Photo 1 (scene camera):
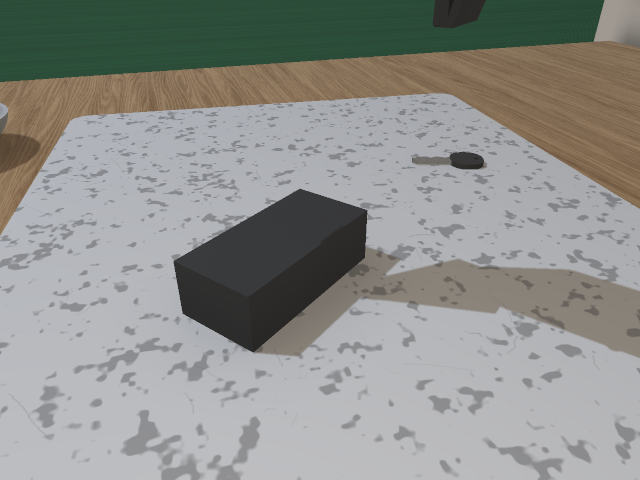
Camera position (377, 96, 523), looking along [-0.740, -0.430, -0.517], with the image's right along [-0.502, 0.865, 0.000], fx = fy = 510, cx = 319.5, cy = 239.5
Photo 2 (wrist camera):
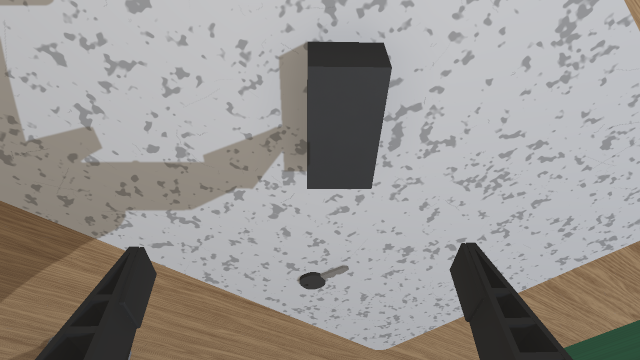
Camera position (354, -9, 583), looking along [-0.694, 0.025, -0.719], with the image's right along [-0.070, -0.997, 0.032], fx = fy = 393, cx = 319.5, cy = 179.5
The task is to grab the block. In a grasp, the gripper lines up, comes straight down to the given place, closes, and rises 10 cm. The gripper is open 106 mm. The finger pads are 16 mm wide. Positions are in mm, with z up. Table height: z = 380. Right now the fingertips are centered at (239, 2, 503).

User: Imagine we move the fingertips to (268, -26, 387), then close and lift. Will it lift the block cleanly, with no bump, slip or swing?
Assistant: No.

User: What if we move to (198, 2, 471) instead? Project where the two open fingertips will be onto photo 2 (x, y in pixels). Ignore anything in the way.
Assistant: (201, 252) and (421, 249)

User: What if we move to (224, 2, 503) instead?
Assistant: (166, 284) and (447, 279)

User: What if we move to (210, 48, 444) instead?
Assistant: (114, 201) and (323, 199)

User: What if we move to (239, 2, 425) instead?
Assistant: (195, 125) and (411, 125)

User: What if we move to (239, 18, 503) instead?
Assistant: (105, 263) and (409, 259)

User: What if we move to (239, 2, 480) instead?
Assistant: (167, 209) and (438, 207)

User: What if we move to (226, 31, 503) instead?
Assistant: (87, 285) and (372, 280)

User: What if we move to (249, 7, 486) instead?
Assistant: (141, 204) and (433, 202)
